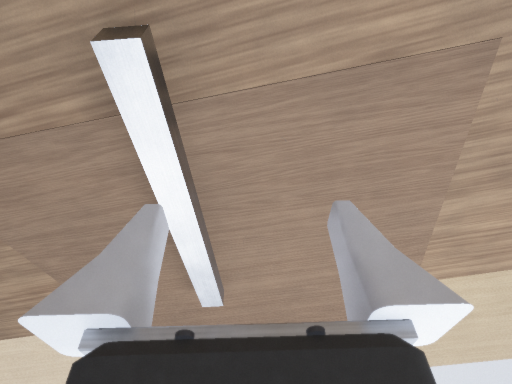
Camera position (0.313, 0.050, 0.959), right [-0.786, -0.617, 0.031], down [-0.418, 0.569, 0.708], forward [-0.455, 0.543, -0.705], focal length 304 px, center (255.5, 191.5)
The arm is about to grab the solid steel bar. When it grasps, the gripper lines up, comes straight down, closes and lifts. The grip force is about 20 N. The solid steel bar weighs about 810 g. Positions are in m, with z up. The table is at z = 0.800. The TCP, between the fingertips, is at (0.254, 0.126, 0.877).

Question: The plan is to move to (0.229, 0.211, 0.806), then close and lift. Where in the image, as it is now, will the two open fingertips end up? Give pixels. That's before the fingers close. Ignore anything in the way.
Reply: (162, 216) and (250, 214)

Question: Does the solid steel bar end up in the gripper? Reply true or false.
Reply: true

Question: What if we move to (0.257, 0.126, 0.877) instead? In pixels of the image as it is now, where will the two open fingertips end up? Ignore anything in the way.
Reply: (159, 213) and (324, 210)

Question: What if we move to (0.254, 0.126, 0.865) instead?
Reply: (170, 194) and (324, 192)
